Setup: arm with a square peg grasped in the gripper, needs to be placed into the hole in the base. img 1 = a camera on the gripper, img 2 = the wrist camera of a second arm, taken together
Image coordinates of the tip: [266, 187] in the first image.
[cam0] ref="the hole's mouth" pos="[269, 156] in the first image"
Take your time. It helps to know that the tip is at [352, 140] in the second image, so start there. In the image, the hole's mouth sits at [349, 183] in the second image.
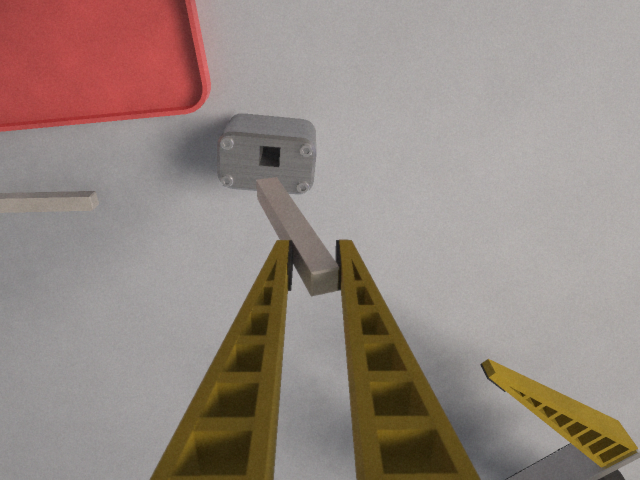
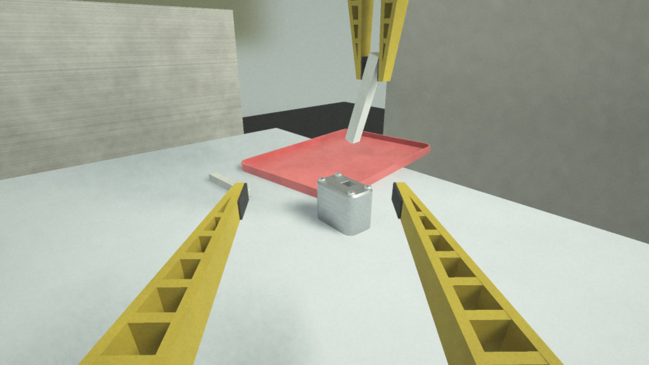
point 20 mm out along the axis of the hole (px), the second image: [349, 162]
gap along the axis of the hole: 40.9 mm
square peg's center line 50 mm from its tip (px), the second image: [368, 86]
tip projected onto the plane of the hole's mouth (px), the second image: [350, 184]
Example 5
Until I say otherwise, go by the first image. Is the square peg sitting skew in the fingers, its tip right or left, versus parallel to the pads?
left
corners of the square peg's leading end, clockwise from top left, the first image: [257, 180], [275, 178], [275, 194], [258, 197]
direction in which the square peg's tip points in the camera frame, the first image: [-0.33, -0.48, 0.81]
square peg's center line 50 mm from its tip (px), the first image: [301, 243]
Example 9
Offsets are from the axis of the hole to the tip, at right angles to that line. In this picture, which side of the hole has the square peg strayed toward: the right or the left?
It has strayed toward the right.
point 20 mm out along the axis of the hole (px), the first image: [266, 170]
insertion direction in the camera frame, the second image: [0.00, 0.92, 0.38]
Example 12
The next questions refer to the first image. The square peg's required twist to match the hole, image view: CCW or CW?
CW
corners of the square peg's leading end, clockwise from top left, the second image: [345, 139], [351, 137], [358, 141], [352, 143]
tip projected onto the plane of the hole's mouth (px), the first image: [273, 157]
